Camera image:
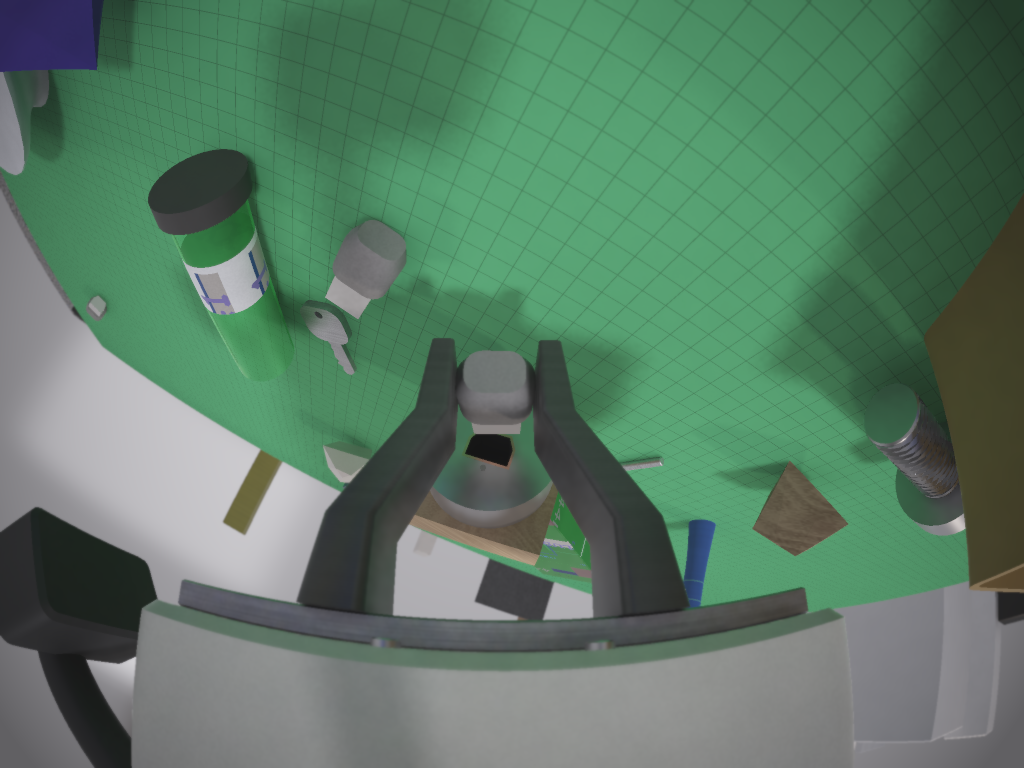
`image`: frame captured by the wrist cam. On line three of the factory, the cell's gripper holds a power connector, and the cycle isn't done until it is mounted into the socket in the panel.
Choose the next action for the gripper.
Tilt the power connector's back end 11° away from the viewer, pivoting on its tip. Turn it 17° clockwise, as seen from its back end. Move the power connector 2.0 mm to the left and 4.7 mm toward the viewer. Then push it straight in.
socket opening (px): [490, 446]
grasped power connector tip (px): [497, 418]
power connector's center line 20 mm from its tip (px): [496, 396]
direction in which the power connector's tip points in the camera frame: [-0.01, 0.38, 0.92]
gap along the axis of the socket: 10.2 mm
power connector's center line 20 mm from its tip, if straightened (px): [497, 383]
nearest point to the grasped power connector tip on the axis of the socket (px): [490, 432]
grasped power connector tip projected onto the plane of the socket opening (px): [496, 433]
